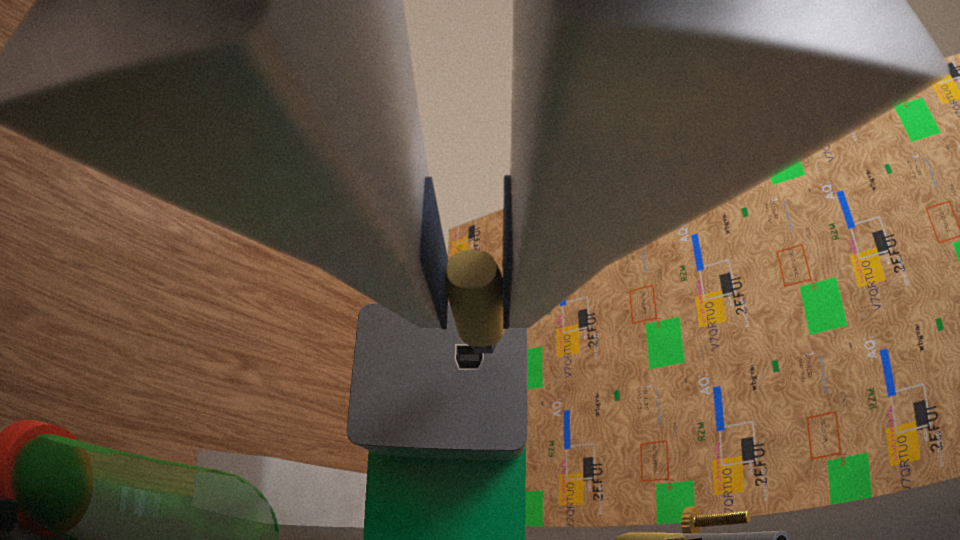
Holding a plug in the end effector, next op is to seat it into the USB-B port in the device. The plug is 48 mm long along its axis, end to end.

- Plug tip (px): [483, 342]
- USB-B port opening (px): [469, 356]
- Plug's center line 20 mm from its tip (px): [479, 317]
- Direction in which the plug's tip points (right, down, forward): [0.06, 0.46, 0.88]
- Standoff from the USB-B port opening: 15 mm
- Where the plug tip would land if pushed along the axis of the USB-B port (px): [485, 355]

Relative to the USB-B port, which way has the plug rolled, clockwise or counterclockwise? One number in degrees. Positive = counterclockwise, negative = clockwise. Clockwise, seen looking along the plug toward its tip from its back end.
+1.0

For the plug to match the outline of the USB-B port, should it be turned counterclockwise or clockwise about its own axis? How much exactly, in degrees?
1.0 degrees clockwise

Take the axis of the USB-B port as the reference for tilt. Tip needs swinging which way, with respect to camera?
Away from the camera.
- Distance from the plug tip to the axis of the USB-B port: 5 mm
